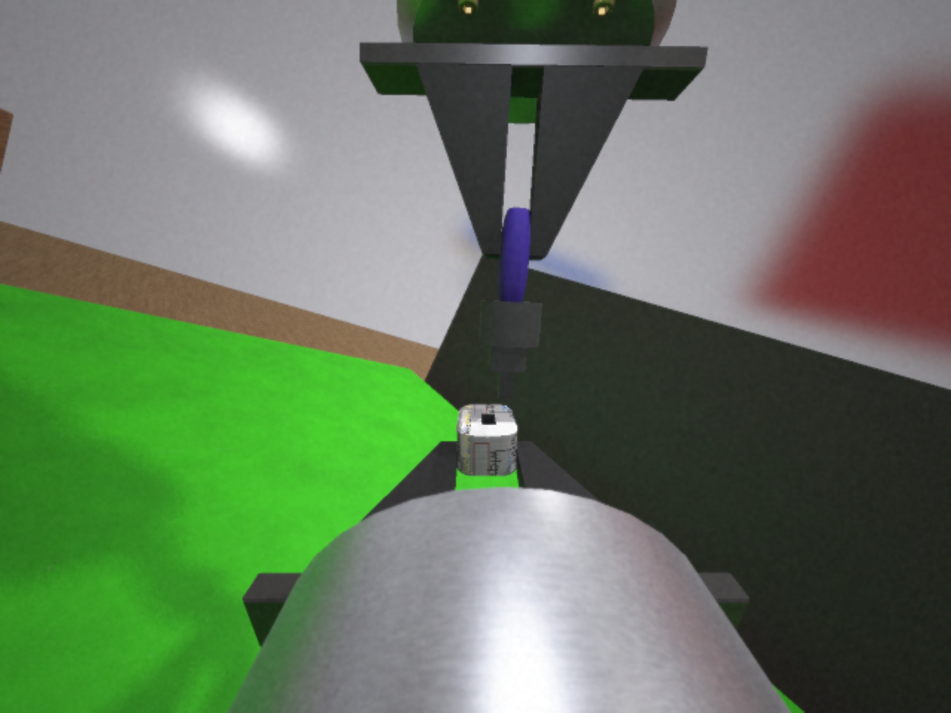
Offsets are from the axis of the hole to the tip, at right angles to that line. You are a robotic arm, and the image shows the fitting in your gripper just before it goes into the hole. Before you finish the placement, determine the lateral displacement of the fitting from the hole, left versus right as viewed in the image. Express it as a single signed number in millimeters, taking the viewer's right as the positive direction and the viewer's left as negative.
+5.7 mm
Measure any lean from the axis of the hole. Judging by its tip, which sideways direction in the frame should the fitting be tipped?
Right
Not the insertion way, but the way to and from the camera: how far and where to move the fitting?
3.9 mm closer to the camera
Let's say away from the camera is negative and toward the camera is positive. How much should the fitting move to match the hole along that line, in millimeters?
+3.9 mm
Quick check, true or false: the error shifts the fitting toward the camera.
False
